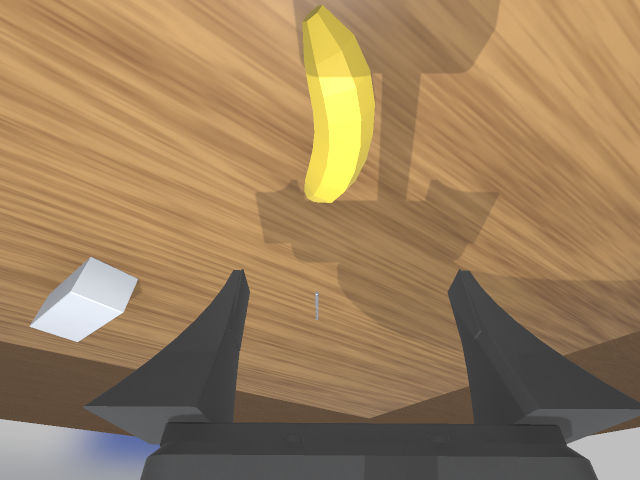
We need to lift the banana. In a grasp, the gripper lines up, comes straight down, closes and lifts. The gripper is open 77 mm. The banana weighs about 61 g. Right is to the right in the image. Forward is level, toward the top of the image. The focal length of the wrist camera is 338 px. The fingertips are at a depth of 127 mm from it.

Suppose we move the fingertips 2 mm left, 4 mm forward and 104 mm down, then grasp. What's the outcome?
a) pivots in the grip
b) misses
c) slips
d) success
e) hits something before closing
d

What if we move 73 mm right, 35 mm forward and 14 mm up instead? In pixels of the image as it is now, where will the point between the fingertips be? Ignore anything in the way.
(632, 249)

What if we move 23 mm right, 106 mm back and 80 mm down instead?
(364, 273)
